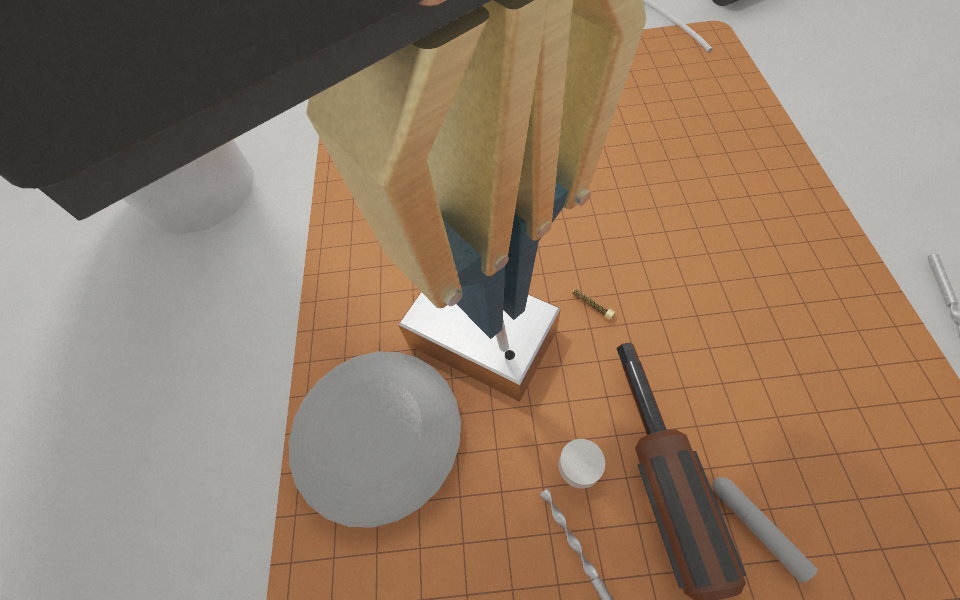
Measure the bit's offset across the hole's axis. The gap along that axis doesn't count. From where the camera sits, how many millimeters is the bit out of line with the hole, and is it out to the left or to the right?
2.3 mm, to the left
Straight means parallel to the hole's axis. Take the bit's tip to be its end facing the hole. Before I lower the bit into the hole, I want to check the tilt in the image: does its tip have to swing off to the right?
No
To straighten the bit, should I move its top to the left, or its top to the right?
Top to the right
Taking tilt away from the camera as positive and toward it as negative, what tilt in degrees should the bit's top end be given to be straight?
+6°
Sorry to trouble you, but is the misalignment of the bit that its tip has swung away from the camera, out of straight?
Yes
